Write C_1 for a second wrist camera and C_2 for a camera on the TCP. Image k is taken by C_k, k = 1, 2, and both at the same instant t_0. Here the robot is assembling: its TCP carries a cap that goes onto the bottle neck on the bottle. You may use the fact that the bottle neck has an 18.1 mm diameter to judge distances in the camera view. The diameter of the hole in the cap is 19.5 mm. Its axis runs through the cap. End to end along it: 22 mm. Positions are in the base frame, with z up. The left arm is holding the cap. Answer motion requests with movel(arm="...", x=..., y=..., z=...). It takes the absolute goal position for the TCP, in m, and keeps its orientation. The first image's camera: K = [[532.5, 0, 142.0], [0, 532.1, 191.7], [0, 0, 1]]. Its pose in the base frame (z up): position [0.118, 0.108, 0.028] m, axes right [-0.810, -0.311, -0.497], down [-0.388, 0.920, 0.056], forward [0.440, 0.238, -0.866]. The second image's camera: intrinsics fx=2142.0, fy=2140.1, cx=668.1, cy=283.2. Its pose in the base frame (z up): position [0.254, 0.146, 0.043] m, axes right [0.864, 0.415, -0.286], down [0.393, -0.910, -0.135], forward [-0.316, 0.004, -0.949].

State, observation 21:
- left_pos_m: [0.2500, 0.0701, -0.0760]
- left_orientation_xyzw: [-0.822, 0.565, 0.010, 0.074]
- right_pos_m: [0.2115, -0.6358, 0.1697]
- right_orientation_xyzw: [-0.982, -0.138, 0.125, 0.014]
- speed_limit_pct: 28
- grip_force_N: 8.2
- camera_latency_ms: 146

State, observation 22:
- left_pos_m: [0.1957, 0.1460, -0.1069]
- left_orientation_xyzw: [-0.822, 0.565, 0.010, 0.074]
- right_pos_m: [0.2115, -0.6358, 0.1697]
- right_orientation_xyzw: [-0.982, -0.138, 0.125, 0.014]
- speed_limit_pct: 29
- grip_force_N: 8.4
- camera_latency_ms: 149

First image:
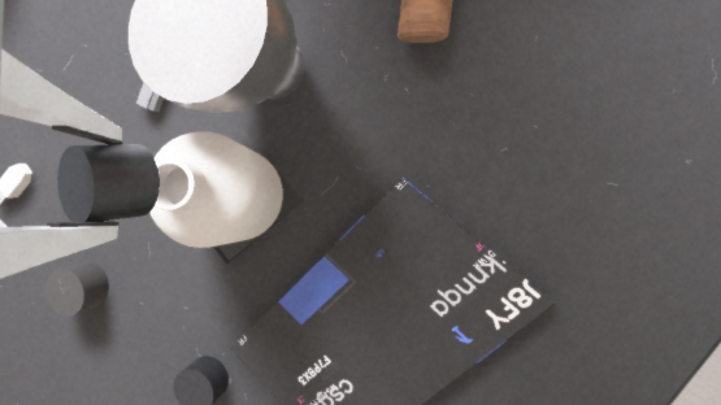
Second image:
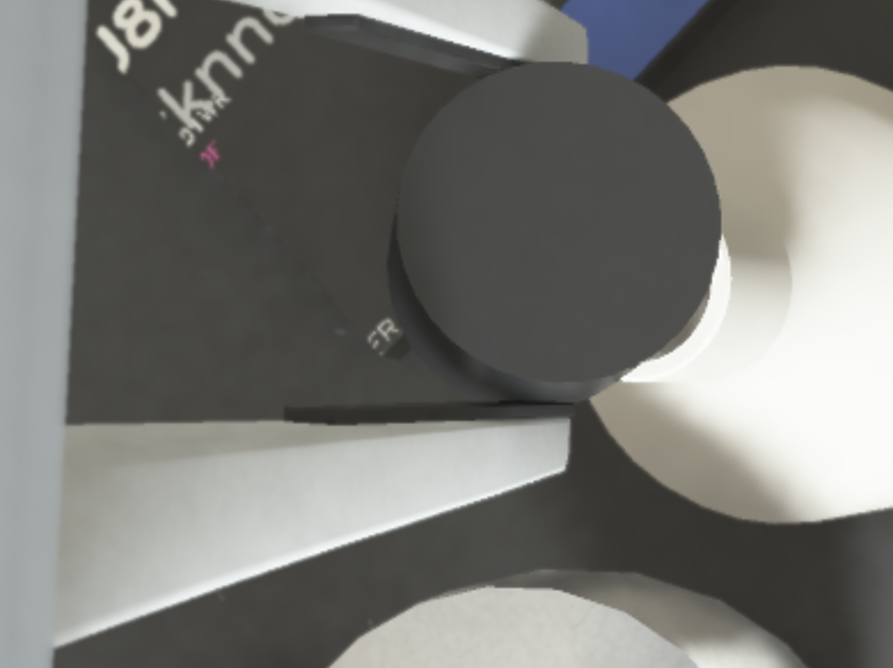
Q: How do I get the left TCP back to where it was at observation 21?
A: movel(arm="left", x=0.2500, y=0.0701, z=-0.0760)

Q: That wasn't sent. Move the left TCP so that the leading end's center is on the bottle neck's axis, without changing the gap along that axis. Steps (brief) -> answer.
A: Now at [0.1957, 0.1460, -0.1069]
Move by [-0.0013, -0.0004, -0.0001]
x: 0.1957 - 0.0013 = 0.1944
y: 0.1460 - 0.0004 = 0.1456
z: -0.1069 - 0.0001 = -0.1070
=> movel(arm="left", x=0.1944, y=0.1456, z=-0.1070)

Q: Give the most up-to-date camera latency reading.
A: 149 ms
